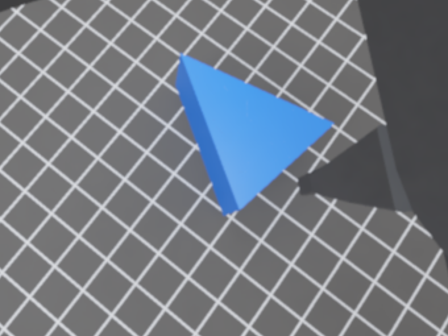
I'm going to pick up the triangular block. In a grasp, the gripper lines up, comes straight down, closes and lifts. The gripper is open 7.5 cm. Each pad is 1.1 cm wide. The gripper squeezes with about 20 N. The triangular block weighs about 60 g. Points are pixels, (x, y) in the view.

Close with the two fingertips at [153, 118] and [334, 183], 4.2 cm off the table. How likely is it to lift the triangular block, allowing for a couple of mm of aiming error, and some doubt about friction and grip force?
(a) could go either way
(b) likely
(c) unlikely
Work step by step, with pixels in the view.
Way in: clear.
Between the pads: nothing. They close 0.4 cm short of it.
Answer: c
